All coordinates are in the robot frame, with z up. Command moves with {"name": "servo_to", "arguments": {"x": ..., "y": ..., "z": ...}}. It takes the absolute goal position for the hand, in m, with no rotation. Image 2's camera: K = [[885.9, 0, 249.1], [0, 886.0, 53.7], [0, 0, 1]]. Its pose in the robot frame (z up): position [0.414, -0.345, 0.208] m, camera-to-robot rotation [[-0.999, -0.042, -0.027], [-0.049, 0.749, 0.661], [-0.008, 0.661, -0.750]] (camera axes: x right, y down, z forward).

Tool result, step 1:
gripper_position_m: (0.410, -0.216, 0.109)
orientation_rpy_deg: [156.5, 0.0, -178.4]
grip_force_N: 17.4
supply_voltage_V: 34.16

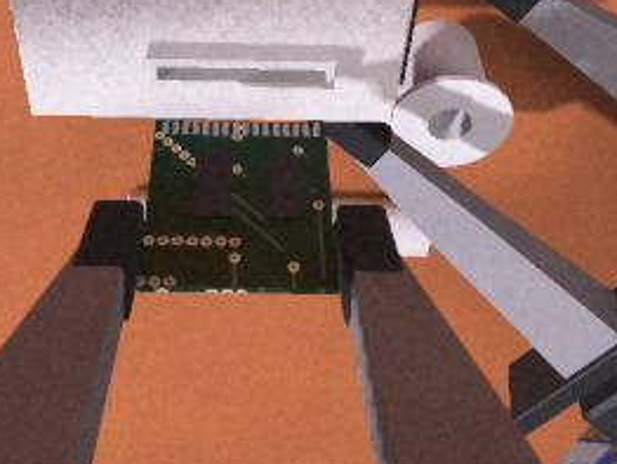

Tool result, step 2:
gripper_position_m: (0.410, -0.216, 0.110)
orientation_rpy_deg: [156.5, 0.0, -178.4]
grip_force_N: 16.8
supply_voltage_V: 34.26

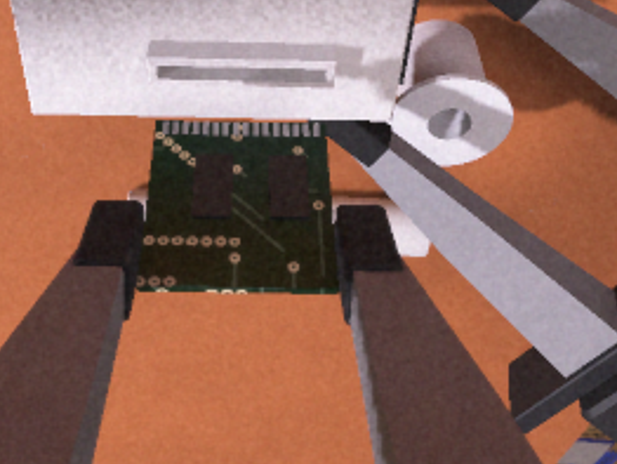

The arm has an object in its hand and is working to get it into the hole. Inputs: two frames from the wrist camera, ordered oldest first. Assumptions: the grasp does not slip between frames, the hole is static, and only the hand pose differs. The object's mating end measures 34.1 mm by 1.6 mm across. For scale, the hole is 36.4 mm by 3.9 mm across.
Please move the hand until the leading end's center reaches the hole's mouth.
{"name": "servo_to", "arguments": {"x": 0.410, "y": -0.216, "z": 0.095}}
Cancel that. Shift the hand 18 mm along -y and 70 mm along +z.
{"name": "servo_to", "arguments": {"x": 0.410, "y": -0.234, "z": 0.180}}
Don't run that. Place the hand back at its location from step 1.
{"name": "servo_to", "arguments": {"x": 0.410, "y": -0.216, "z": 0.109}}
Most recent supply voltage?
34.26 V
